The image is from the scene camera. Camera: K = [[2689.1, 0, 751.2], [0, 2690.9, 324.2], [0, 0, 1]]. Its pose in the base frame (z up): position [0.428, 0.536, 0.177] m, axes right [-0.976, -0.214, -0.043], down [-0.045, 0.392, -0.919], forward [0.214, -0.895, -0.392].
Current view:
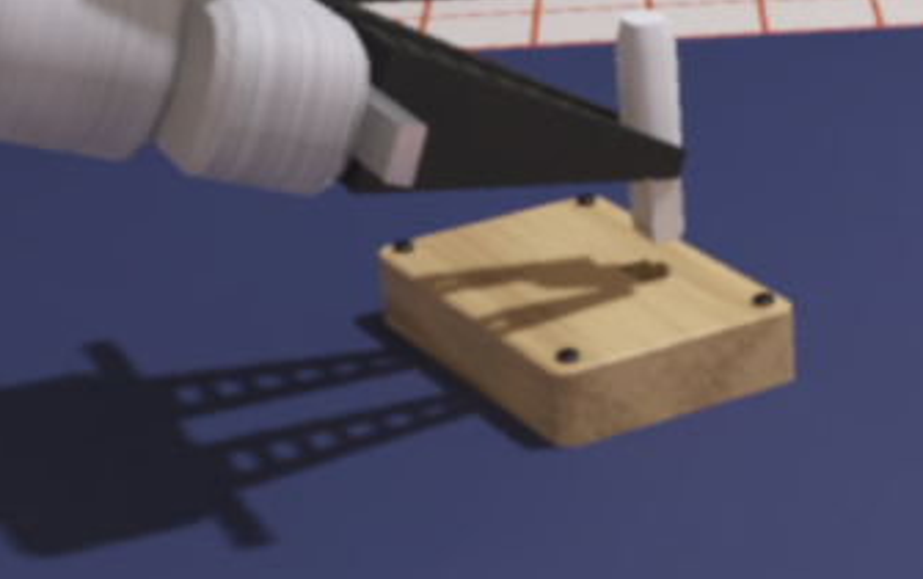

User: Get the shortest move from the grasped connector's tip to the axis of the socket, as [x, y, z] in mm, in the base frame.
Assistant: [3.6, -1.4, 0.0]
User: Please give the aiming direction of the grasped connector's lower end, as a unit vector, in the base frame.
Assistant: [0.00, 0.00, -1.00]
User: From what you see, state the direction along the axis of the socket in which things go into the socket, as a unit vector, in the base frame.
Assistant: [0.00, 0.00, -1.00]
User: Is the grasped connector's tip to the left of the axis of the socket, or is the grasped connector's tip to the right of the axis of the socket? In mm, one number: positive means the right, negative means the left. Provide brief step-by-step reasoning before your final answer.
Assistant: Lower end at [656, 234], socket at [644, 271]
Gap along the axis ≈ 9.5 mm
Pushed straight in, it lands at [659, 274]
Its miss has a component of 13.9 px to the right
Scale that way ≈ 4.44 px/mm
Offset = 13.9 / 4.44 = 3.1 mm
Answer: 3.1
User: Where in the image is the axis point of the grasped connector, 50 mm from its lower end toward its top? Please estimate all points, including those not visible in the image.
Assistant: [643, 18]
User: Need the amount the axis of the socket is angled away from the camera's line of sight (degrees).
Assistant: 68°
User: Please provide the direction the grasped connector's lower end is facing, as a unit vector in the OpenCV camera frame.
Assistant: [0.04, 0.92, 0.39]
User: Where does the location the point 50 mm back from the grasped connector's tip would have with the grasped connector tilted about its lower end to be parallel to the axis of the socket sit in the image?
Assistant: [643, 18]
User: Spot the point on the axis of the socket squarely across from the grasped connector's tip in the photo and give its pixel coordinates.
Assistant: [642, 231]
